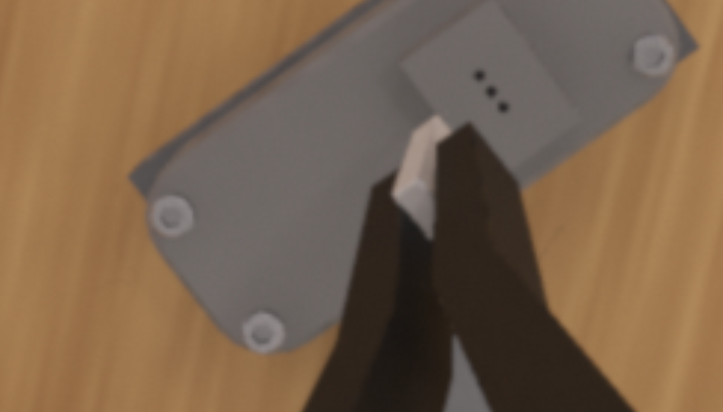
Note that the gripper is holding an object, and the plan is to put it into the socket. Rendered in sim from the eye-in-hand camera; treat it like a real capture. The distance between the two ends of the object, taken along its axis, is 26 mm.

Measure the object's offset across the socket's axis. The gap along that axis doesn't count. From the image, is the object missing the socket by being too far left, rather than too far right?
Yes
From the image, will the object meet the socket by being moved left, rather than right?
No
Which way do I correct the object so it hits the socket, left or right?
right
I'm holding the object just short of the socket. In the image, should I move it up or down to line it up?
up
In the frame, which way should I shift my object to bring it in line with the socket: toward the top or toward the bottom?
top
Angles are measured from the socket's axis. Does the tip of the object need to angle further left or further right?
Further left
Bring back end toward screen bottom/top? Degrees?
Toward screen top, 7°
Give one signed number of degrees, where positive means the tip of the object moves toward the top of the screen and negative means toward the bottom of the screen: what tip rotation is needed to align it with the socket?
-7
